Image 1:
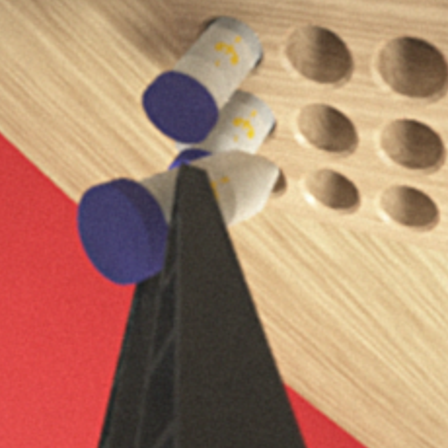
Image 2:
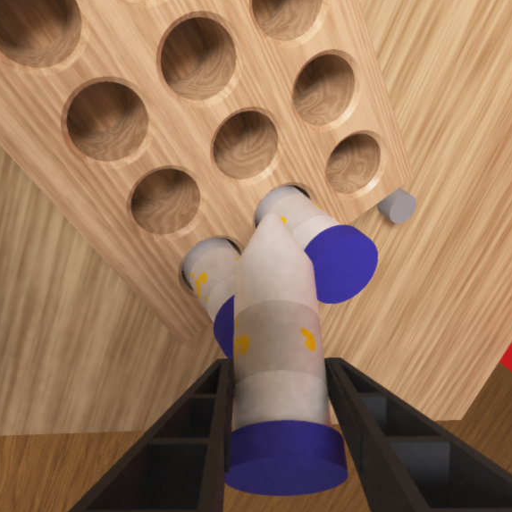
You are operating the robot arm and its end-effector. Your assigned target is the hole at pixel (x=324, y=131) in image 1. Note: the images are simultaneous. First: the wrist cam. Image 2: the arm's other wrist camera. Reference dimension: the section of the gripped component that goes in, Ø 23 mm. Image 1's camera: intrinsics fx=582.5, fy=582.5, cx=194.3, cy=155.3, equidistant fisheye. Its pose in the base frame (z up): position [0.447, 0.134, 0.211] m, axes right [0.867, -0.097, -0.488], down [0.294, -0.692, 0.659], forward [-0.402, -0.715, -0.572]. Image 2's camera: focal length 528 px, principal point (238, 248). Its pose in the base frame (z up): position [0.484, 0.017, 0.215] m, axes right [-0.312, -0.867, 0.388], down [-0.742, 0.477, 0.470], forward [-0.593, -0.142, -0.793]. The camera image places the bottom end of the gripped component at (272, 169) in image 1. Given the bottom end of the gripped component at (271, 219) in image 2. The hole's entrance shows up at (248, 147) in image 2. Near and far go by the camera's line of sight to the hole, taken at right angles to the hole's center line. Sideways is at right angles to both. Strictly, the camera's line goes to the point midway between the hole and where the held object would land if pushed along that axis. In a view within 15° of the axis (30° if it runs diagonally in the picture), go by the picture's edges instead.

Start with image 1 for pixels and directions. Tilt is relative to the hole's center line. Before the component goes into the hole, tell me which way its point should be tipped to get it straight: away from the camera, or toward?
Toward
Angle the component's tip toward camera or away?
toward
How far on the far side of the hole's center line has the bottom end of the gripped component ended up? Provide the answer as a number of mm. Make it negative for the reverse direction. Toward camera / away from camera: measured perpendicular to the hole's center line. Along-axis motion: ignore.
-9
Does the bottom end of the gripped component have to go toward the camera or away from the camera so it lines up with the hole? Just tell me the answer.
away
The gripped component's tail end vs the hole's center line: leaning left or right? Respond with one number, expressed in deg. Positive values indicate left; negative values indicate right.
+19
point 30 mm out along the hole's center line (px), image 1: (296, 182)
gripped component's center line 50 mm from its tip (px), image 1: (181, 207)
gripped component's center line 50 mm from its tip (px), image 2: (278, 363)
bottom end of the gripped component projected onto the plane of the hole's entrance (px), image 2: (227, 177)
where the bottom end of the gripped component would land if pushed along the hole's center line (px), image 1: (309, 106)
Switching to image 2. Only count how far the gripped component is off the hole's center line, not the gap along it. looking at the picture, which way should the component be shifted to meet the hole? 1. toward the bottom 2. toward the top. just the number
2
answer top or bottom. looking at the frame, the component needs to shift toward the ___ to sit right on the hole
top
